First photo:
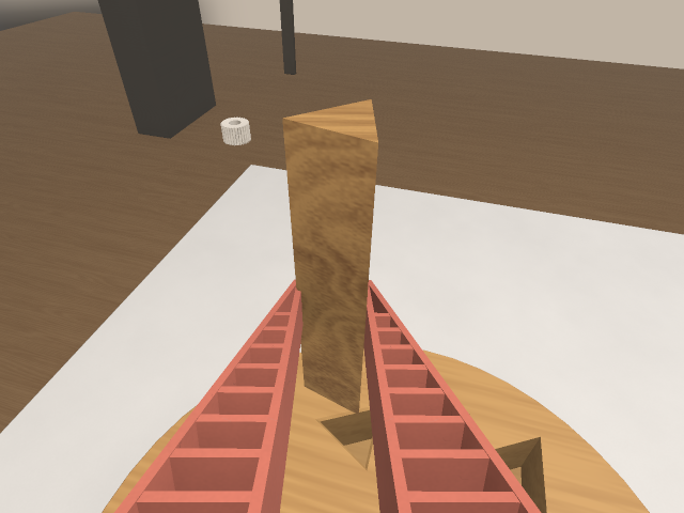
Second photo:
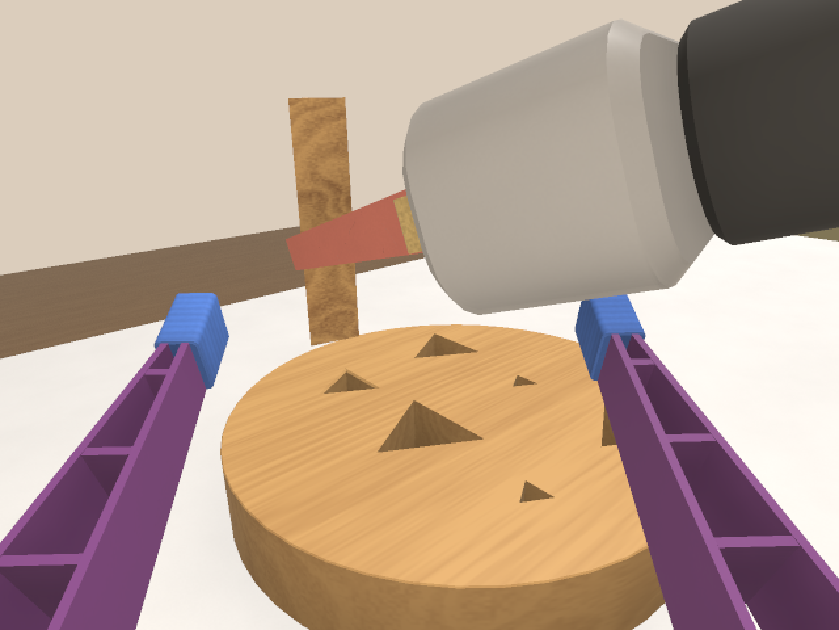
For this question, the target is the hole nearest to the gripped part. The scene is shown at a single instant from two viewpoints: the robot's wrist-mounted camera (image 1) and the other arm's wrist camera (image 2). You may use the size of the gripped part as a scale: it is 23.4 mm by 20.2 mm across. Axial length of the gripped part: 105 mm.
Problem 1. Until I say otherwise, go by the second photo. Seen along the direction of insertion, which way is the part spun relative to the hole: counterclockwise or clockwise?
It's spun counterclockwise.

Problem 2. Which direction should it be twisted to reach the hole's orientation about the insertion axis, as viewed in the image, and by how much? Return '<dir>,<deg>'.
clockwise,16

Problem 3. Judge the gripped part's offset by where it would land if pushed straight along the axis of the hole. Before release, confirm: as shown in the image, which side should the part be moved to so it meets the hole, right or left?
Right

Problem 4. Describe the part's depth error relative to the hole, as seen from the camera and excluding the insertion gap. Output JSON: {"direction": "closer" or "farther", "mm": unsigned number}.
{"direction": "closer", "mm": 2.8}

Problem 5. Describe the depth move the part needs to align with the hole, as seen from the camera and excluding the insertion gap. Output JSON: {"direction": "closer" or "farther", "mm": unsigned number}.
{"direction": "farther", "mm": 2.8}
